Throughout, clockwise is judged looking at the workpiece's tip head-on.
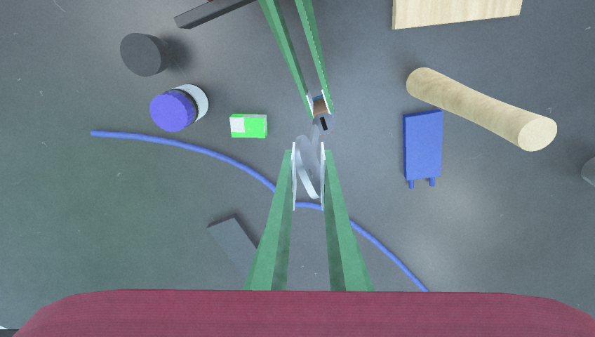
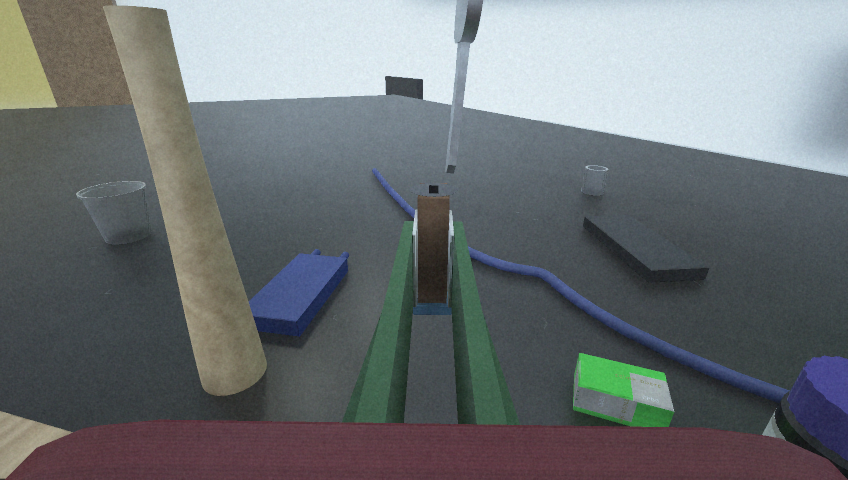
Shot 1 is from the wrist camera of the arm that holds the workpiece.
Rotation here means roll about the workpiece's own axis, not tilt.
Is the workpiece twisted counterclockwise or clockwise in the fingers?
clockwise

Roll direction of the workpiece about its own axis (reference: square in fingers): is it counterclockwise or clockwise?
clockwise
